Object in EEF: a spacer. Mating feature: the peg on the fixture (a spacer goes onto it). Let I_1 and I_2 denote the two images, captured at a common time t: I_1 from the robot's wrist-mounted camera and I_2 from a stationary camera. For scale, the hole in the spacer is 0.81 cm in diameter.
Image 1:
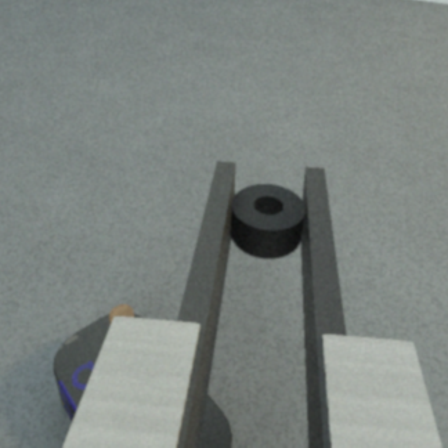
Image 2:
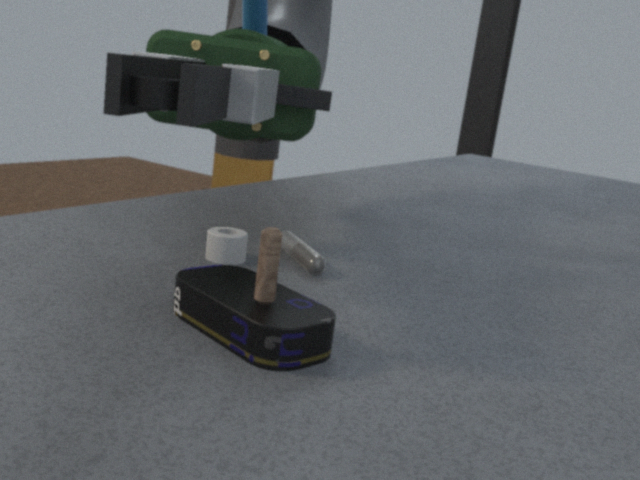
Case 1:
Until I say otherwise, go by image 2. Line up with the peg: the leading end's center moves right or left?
right
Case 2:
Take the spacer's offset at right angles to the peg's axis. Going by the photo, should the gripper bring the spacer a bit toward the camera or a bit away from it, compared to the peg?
A bit toward the camera, 10.1 mm.
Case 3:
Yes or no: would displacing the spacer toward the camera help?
Yes
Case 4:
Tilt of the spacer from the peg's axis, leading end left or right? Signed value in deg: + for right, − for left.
1
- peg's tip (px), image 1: [120, 310]
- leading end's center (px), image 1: [265, 234]
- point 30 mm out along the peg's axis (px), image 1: [111, 238]
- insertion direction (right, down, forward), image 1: [-0.04, 0.89, 0.45]
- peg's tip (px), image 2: [272, 228]
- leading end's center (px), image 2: [158, 107]
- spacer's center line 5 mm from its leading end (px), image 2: [159, 93]
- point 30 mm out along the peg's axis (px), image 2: [281, 144]
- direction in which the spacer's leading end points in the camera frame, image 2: [-0.10, 0.97, 0.24]
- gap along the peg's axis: 36.6 mm
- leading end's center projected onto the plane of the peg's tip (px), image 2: [151, 210]
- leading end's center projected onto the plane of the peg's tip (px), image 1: [259, 324]
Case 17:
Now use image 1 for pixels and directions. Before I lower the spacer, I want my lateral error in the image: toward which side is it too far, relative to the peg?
The right.
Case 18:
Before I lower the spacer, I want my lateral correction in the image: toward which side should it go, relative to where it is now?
The left.
